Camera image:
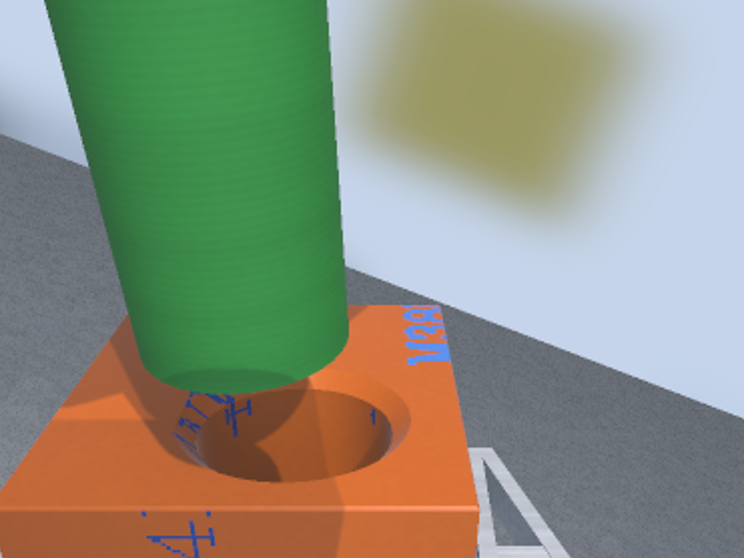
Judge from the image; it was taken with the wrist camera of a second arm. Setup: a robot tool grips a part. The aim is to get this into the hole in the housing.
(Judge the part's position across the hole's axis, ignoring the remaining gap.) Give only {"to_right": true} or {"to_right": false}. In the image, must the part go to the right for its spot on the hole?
{"to_right": true}
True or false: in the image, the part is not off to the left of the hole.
False
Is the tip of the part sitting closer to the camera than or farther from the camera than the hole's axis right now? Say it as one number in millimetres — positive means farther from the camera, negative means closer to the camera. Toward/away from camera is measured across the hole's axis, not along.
-3
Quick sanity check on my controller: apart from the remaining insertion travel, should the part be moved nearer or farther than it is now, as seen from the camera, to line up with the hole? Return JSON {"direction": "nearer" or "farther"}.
{"direction": "farther"}
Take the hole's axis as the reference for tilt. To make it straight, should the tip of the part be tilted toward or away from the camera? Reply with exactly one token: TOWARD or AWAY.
TOWARD
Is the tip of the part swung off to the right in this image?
Yes.
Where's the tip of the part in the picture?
(245, 337)
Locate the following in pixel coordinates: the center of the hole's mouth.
(294, 417)
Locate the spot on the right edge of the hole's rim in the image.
(391, 410)
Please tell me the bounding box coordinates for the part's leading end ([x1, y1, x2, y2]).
[140, 290, 348, 394]
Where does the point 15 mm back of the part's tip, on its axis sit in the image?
(215, 156)
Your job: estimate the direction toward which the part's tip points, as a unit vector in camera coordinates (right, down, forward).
[0.04, 0.77, 0.64]
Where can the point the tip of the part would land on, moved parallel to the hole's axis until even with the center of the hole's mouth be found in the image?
(255, 436)
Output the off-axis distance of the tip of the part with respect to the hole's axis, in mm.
5
